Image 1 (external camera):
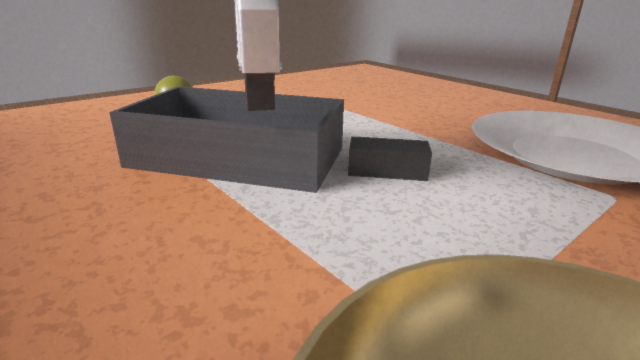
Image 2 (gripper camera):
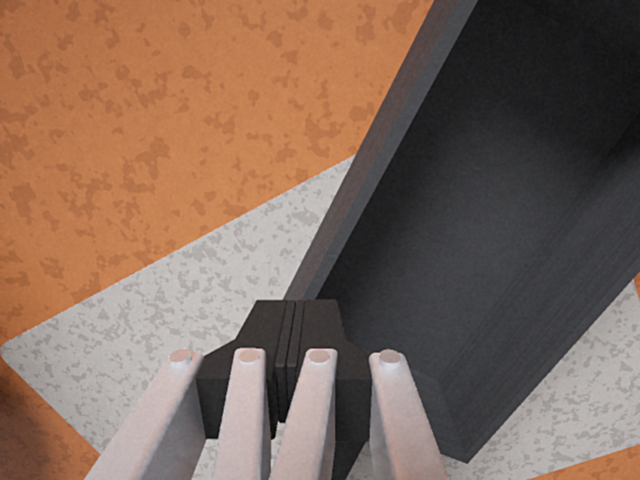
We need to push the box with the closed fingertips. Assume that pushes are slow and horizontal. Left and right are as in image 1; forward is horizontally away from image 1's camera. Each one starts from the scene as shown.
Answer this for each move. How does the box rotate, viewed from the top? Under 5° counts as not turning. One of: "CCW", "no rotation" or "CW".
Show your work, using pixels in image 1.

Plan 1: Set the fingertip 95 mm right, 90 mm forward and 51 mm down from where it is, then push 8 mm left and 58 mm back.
Center of mass: (388, 158)
Path: (378, 135) to (378, 159)
Looking along the push, its line passes 8 mm right of the center of mass.
Pushing on the right turns it counterclockwise.
Answer: CCW

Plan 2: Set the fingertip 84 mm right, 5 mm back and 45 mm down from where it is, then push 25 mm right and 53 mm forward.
Center of mass: (388, 158)
Path: (381, 172) to (403, 146)
Looking along the push, its line passes 6 mm right of the center of mass.
Pushing on the right turns it counterclockwise.
Answer: CCW
